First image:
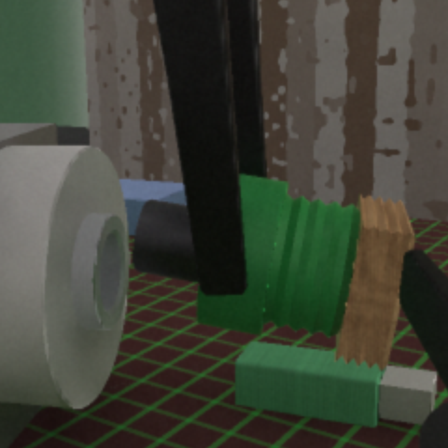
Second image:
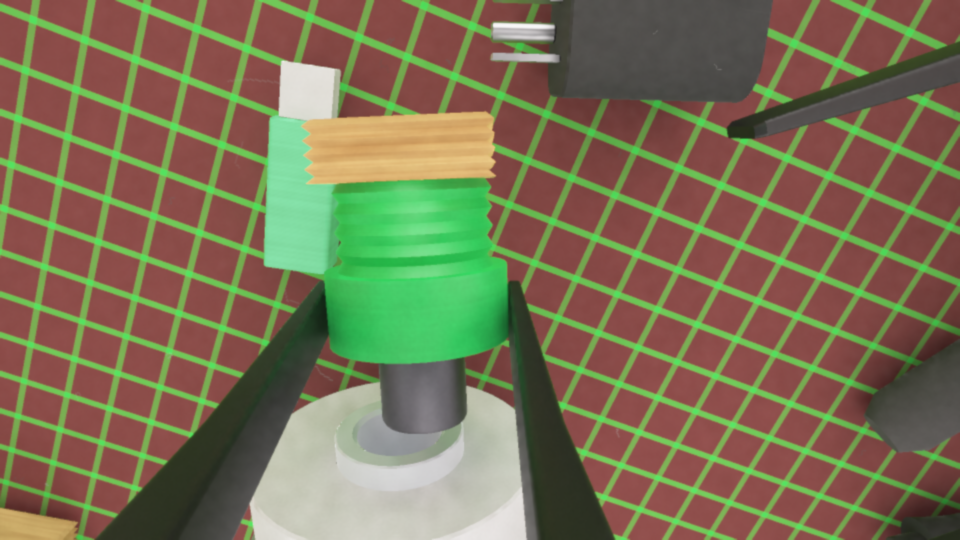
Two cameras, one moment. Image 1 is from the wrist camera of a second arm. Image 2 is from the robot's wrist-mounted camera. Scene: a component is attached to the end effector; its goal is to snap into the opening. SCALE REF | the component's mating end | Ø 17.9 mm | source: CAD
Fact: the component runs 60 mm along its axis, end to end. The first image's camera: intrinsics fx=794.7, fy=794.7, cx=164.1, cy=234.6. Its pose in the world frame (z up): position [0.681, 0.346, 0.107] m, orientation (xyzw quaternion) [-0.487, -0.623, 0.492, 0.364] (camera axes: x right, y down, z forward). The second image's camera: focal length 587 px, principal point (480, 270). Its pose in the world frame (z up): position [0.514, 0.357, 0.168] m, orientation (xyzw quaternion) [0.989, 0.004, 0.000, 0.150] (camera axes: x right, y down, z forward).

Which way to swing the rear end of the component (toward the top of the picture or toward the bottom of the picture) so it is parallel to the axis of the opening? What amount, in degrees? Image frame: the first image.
Up, 8°
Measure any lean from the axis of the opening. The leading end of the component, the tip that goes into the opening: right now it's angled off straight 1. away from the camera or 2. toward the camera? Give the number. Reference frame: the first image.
2
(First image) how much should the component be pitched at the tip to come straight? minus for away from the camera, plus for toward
-4°
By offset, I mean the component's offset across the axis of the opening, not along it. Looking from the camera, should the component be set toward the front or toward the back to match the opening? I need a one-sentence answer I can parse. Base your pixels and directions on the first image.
It should be set toward the back.
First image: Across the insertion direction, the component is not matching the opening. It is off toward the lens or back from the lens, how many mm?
Toward the lens, 11 mm.
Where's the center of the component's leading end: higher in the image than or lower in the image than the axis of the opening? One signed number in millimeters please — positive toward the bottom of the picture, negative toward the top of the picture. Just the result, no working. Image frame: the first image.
-10
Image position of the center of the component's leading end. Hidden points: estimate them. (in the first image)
(142, 234)
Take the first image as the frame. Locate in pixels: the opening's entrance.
(113, 272)
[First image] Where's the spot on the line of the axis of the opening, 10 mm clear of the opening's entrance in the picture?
(150, 273)
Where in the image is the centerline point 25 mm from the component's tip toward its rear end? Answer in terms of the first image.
(244, 253)
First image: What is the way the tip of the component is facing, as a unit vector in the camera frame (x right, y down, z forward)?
[-0.97, -0.17, 0.17]
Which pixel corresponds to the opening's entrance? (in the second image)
(399, 428)
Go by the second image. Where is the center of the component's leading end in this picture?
(425, 417)
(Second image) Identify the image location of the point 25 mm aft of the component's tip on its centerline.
(418, 300)
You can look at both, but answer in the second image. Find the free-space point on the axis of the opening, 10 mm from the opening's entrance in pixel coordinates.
(397, 390)
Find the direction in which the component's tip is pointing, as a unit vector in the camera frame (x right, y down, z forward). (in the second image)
[0.04, 0.99, 0.15]
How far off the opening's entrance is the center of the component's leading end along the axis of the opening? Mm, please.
10 mm
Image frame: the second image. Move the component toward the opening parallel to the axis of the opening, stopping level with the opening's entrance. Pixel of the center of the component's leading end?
(427, 458)
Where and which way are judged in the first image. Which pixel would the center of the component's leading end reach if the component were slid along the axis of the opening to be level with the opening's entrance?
(101, 233)
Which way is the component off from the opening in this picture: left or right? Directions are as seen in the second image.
right
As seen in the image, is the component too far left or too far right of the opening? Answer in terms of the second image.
Too far right
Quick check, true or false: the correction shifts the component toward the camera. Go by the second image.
False
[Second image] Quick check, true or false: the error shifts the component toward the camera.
True
